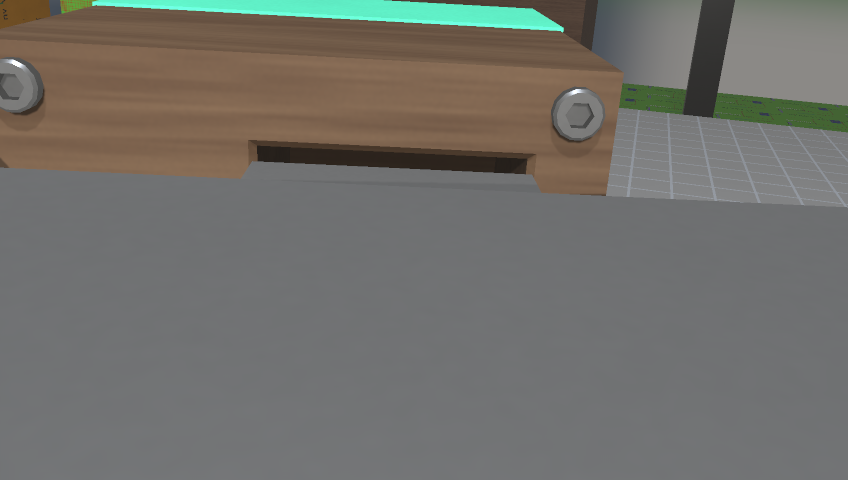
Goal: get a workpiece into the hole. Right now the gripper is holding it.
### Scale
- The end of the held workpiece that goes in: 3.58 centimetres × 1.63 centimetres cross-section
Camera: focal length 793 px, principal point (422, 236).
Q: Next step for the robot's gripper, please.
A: It's lined up and straight, so push it straight in.

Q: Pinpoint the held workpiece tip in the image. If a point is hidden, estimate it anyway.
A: (390, 224)

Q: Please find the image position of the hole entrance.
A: (390, 213)

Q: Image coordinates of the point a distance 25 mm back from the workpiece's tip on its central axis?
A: (386, 308)

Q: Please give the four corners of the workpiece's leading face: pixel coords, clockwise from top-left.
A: (263, 168), (520, 180), (510, 277), (265, 266)

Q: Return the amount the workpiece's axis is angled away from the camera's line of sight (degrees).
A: 20

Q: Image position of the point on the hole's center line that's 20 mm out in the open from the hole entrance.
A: (387, 272)

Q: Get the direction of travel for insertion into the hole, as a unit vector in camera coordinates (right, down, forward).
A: [-0.02, -0.36, 0.93]

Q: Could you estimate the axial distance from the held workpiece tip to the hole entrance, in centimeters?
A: 0.39

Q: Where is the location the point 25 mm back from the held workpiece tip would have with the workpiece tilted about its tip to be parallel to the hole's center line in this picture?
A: (386, 308)

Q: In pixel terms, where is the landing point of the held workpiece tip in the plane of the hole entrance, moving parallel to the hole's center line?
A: (391, 214)
